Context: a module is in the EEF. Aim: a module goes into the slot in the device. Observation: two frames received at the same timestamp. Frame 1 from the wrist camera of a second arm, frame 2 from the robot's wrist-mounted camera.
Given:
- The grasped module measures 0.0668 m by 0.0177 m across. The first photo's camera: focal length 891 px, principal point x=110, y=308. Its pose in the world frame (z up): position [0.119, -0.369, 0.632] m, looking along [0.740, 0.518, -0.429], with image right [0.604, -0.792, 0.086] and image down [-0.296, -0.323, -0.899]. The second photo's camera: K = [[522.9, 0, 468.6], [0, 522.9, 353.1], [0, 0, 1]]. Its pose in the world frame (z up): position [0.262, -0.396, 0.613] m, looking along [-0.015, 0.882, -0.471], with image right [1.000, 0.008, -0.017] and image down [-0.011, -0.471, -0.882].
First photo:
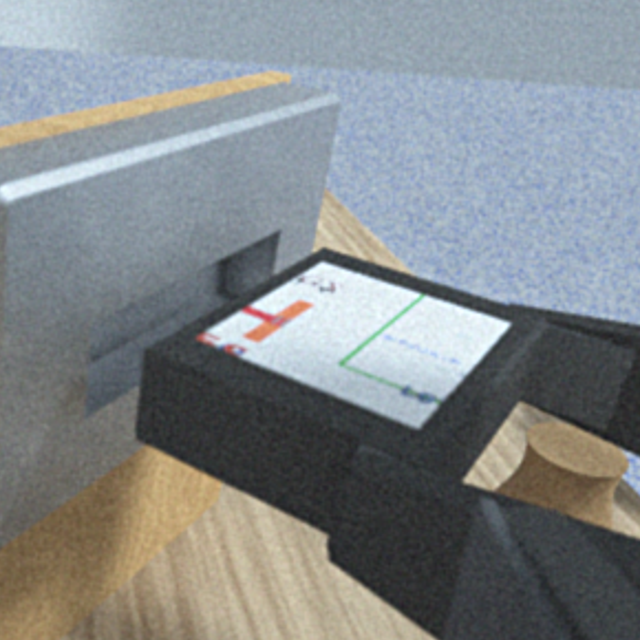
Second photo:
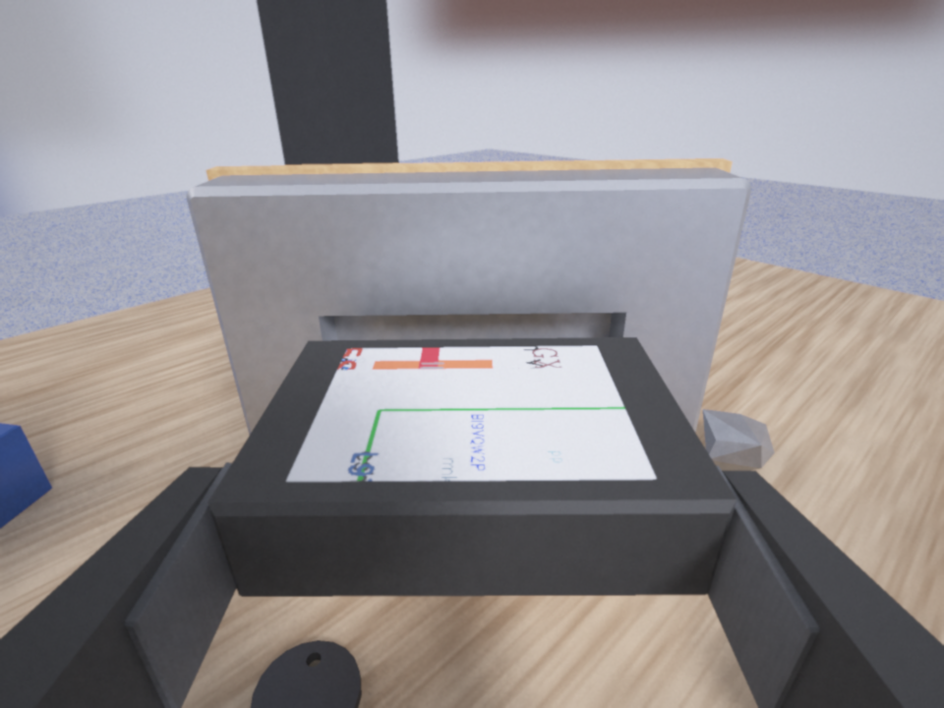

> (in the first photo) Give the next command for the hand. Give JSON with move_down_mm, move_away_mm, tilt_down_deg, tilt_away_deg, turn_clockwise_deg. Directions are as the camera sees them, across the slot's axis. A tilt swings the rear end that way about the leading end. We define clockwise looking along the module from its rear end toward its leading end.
{"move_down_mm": -0.1, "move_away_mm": 0.0, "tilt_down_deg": 0, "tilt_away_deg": 0, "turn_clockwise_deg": 0}

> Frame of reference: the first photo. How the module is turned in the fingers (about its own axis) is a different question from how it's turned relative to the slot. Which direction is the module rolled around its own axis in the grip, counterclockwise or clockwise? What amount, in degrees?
1 deg counterclockwise
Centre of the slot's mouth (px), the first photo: x=194, y=313
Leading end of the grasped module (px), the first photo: x=235, y=329
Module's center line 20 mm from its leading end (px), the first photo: x=330, y=366
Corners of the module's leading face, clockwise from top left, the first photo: x=144, y=349, x=315, y=251, x=302, y=315, x=134, y=428
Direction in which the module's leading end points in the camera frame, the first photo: [-0.79, -0.32, 0.52]
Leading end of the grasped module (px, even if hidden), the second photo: x=472, y=373
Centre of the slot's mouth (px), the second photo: x=472, y=352
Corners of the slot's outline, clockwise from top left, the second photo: x=318, y=315, x=626, y=312, x=616, y=386, x=330, y=388
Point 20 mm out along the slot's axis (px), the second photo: x=472, y=400
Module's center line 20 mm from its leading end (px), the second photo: x=471, y=429
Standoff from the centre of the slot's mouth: 9.6 mm
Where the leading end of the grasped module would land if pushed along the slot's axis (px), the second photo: x=472, y=352
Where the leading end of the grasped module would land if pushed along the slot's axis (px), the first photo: x=194, y=313

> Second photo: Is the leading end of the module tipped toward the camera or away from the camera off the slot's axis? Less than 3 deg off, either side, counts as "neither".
neither
